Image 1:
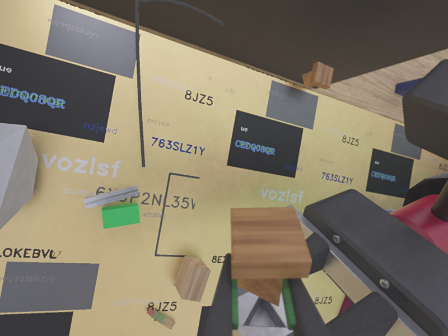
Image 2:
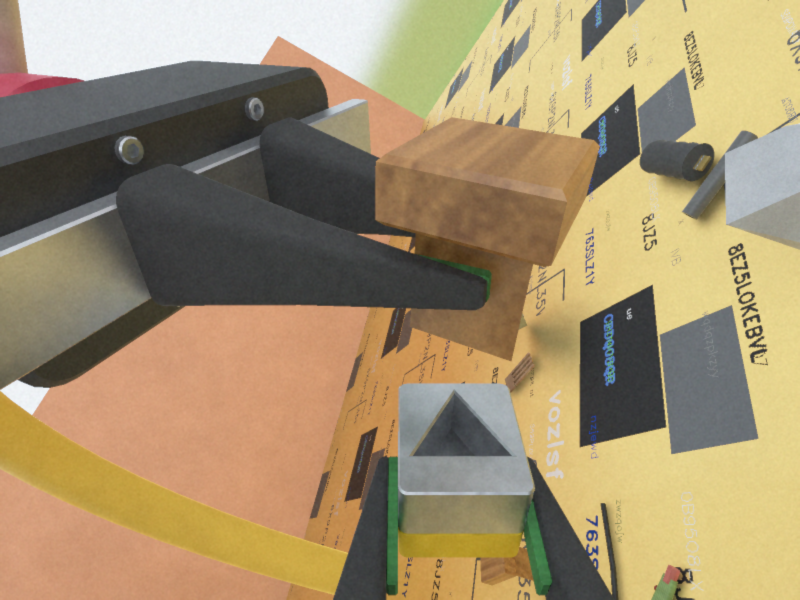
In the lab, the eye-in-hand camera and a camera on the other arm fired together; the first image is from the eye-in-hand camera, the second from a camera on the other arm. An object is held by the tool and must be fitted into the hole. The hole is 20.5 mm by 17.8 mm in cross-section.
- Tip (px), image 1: (262, 285)
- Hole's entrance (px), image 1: (263, 313)
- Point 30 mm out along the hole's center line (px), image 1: (268, 278)
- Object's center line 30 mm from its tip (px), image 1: (266, 237)
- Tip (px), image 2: (469, 326)
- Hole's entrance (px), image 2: (459, 431)
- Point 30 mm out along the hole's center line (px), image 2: (471, 320)
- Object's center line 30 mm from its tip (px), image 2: (492, 173)
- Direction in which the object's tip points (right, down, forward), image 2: [-0.04, 0.82, 0.57]
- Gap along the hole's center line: 26.3 mm
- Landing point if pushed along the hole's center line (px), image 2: (459, 421)
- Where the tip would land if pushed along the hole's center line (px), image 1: (258, 315)
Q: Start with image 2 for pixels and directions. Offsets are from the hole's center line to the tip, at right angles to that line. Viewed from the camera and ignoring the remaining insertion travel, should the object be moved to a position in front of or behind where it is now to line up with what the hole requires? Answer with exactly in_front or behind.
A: in_front
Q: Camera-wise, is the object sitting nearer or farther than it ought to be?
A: farther
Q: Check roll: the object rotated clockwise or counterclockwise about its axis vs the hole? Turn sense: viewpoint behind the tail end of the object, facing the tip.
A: Clockwise
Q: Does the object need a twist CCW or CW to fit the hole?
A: It needs a 27° twist CCW.
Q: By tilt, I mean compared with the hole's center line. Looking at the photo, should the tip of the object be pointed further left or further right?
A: It should be pointed further right.
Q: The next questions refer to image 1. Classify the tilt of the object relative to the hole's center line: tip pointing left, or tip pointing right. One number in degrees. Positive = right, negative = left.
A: 1
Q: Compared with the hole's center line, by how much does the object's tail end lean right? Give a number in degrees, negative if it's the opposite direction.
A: -1
